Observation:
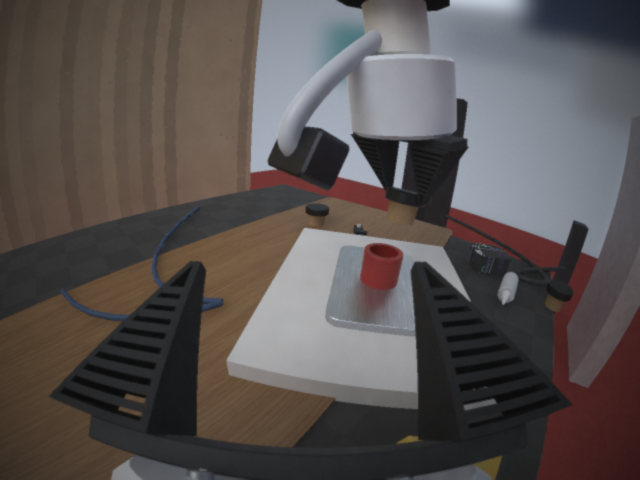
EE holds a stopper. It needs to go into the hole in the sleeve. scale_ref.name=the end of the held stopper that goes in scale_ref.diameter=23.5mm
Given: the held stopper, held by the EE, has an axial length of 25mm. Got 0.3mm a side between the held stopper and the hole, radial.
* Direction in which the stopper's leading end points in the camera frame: [-0.18, 0.94, 0.28]
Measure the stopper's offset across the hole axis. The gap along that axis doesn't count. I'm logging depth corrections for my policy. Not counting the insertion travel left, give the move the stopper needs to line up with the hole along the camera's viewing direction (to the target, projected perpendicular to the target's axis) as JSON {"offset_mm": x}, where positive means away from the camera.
{"offset_mm": -11}
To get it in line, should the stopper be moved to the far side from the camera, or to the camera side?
To the camera side, 11 mm.
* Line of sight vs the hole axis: 66°
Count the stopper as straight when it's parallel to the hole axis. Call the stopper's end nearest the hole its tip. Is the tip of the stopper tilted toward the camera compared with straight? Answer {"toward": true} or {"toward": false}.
{"toward": true}
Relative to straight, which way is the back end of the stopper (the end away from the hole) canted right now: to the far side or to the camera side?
Far side
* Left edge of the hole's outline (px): (369, 248)
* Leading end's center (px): (399, 221)
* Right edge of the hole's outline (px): (398, 253)
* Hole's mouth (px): (384, 250)
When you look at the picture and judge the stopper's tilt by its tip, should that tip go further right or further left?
The tip should go further right.
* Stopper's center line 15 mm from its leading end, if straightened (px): (402, 203)
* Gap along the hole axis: 23 mm
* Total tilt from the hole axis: 9°
